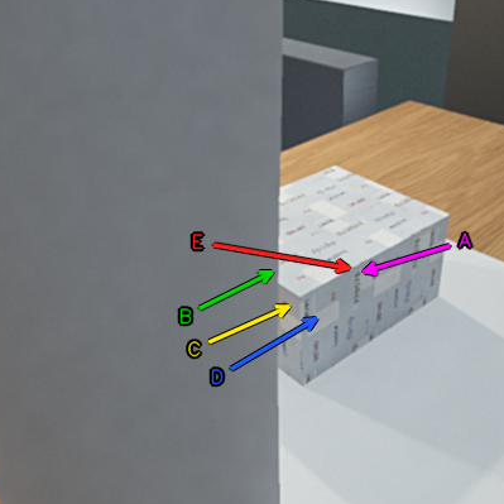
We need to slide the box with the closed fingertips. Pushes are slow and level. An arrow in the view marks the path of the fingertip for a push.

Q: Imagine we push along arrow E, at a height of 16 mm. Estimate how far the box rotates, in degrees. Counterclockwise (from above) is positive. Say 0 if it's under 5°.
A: -18
